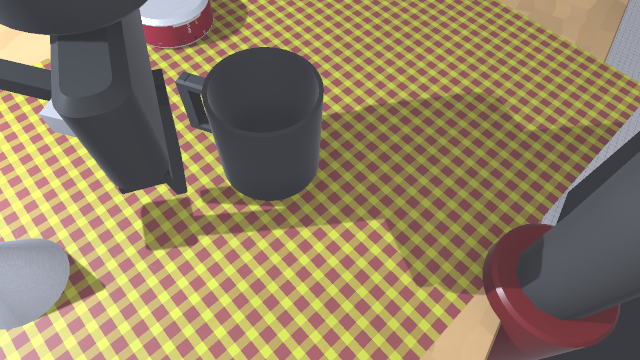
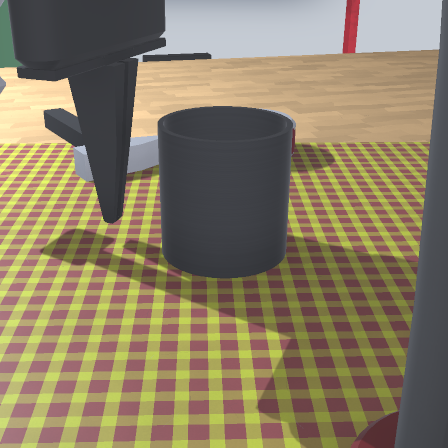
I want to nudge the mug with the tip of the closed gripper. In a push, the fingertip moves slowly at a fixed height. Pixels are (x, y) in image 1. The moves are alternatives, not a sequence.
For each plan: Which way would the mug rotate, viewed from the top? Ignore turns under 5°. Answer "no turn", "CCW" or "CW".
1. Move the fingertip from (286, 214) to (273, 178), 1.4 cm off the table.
no turn
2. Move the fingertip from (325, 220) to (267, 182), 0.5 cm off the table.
CW
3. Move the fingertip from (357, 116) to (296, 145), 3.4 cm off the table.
CW
